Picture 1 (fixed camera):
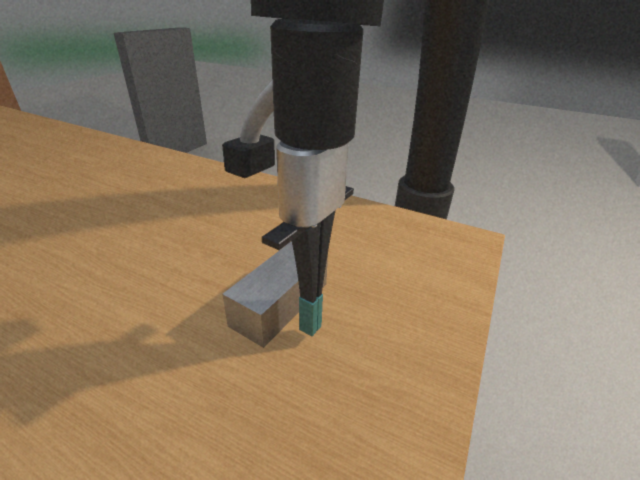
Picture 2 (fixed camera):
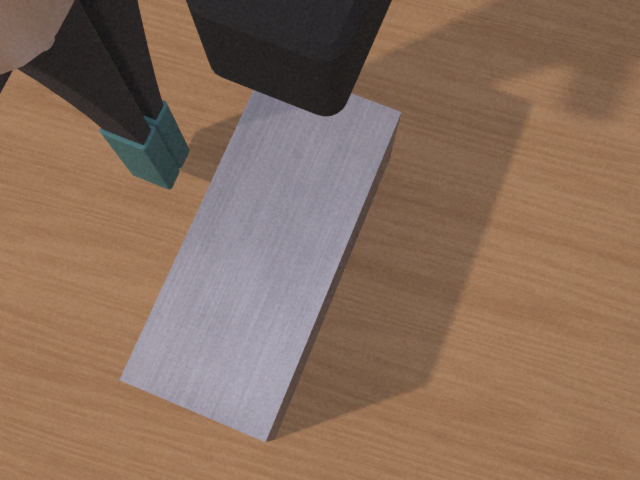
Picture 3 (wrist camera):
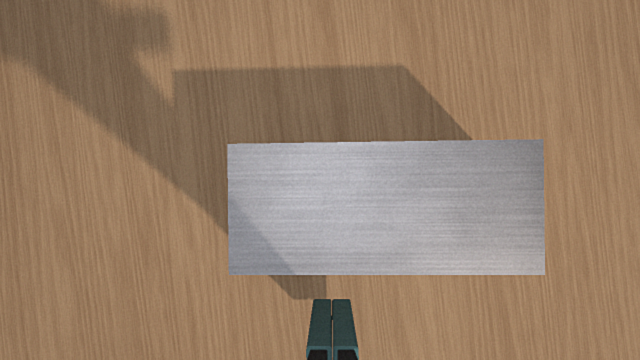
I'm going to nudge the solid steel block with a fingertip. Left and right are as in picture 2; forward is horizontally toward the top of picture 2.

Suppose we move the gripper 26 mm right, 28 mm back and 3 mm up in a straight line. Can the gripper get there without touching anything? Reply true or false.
false
